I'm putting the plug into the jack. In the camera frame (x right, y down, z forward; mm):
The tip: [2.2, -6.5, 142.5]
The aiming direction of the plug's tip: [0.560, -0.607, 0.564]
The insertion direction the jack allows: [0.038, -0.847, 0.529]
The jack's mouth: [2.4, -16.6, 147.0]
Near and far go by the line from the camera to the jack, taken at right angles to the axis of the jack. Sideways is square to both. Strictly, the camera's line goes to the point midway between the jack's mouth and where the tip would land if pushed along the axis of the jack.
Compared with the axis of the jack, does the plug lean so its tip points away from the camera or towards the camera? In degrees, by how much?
10° away
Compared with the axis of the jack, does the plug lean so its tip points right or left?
Right
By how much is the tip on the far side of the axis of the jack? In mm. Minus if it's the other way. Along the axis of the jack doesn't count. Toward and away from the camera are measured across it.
1.5
